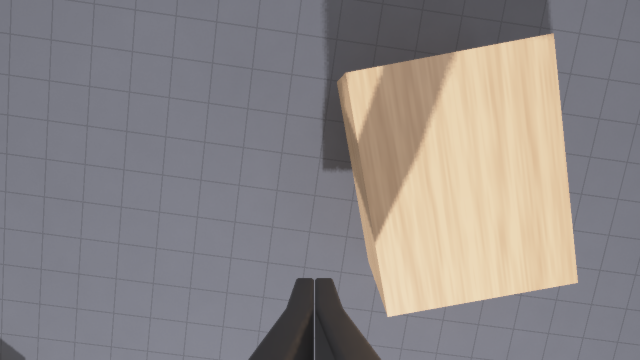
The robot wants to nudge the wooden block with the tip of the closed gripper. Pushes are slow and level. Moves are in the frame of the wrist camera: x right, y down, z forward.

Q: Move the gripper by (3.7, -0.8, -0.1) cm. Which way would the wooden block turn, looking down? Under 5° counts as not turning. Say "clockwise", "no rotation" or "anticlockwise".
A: anticlockwise

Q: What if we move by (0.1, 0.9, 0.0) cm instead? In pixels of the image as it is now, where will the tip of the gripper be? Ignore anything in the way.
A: (316, 339)

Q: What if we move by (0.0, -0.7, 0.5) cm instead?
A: (314, 286)

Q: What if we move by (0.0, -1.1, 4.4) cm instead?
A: (315, 254)

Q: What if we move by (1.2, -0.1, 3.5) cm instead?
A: (345, 283)

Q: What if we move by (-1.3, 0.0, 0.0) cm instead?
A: (275, 310)
